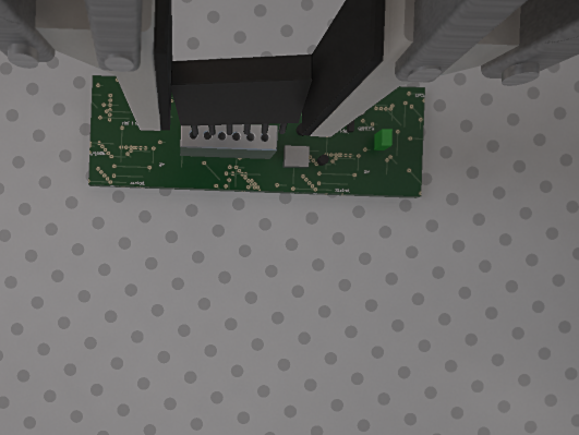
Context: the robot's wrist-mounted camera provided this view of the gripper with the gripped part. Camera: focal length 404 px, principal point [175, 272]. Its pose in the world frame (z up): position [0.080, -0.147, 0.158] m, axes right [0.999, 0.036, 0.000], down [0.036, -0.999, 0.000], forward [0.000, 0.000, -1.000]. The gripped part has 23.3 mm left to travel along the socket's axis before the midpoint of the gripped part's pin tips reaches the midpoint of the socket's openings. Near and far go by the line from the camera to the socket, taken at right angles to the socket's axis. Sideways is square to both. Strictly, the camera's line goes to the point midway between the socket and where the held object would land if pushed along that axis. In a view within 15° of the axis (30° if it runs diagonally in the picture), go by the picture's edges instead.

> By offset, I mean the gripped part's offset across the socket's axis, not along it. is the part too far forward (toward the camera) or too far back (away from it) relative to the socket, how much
too far forward, 6.3 mm

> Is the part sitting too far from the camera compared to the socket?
No

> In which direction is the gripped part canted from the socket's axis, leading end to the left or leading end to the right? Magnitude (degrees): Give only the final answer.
Right, 10°

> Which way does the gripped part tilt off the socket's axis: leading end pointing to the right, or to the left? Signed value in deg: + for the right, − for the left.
10

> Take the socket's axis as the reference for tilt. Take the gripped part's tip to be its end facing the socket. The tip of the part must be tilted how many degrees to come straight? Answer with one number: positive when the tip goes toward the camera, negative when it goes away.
-4°

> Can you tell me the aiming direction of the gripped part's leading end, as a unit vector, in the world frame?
[0.14, -0.13, -0.98]

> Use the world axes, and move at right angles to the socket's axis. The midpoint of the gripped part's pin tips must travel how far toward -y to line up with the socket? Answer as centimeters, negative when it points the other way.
-0.67

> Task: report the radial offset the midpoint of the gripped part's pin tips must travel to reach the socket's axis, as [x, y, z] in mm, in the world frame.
[0.2, 6.7, 0.0]

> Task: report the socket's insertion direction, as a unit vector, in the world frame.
[0.00, 0.00, -1.00]

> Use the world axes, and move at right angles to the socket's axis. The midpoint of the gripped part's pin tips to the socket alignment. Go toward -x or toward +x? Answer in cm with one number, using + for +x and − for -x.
0.02
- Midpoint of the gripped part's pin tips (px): [238, 131]
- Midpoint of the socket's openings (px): [229, 136]
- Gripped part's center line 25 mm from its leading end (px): [239, 81]
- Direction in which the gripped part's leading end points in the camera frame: [0.14, 0.13, 0.98]
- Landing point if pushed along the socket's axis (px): [228, 154]
